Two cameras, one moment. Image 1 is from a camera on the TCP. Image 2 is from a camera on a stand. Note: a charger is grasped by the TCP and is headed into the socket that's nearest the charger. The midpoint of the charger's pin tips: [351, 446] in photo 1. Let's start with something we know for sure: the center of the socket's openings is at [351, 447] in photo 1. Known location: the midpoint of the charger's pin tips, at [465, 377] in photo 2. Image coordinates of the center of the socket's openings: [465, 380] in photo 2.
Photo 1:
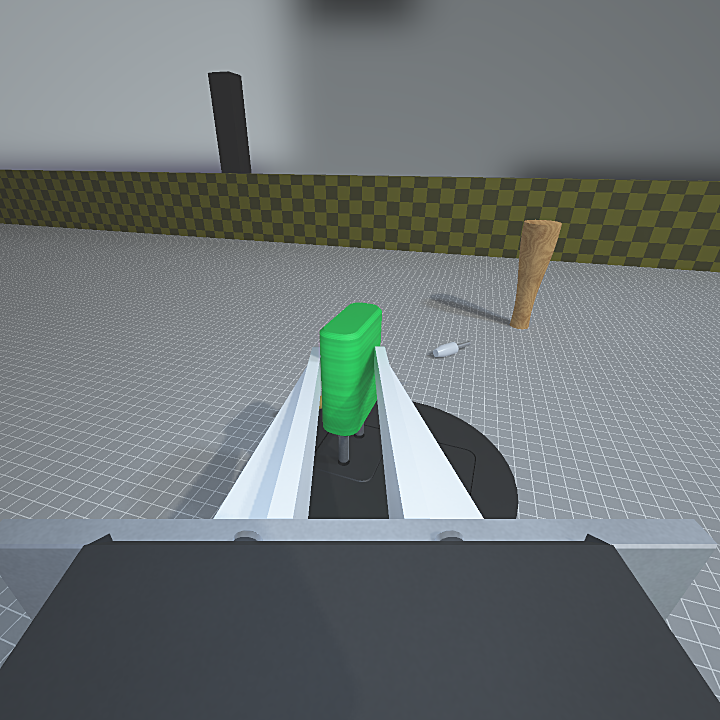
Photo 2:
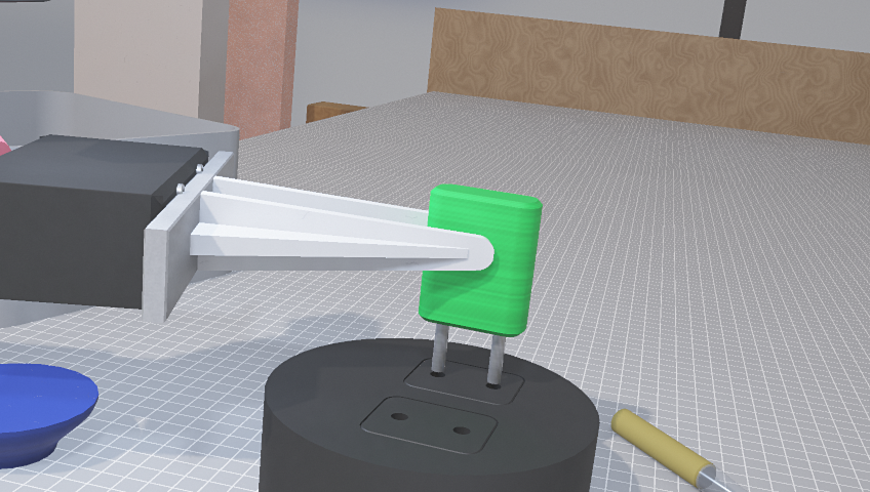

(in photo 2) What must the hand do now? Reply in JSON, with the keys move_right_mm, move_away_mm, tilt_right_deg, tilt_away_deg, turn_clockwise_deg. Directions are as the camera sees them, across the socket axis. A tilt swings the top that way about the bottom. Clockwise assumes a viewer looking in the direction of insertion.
{"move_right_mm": 0.1, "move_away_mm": 0.0, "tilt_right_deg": 0, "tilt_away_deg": 0, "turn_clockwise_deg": 0}
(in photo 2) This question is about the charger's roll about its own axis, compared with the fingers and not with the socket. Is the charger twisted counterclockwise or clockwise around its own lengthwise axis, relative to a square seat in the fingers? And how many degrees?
clockwise, 21°
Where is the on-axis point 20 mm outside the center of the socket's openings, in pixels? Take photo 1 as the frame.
[352, 411]
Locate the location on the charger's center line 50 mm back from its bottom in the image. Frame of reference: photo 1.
[352, 344]
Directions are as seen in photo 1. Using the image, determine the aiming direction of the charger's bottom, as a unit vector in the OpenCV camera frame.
[0.00, 0.88, 0.48]
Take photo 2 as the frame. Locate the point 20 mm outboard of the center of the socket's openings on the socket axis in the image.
[472, 322]
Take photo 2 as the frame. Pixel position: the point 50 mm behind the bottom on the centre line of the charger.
[482, 228]
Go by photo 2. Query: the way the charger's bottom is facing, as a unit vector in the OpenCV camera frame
[-0.10, 0.96, 0.24]
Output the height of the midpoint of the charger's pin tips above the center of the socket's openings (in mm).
1.1 mm
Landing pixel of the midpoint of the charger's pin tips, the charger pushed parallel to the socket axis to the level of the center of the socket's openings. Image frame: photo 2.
[465, 380]
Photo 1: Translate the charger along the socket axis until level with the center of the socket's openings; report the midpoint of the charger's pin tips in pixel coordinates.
[351, 447]
